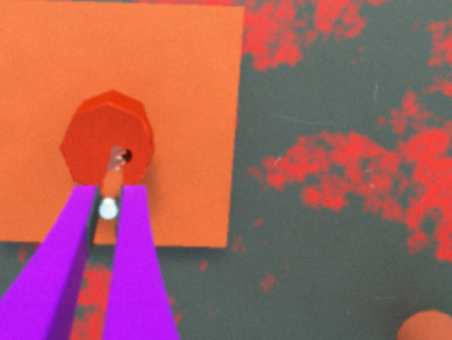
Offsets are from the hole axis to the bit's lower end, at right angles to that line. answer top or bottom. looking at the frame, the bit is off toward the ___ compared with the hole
top
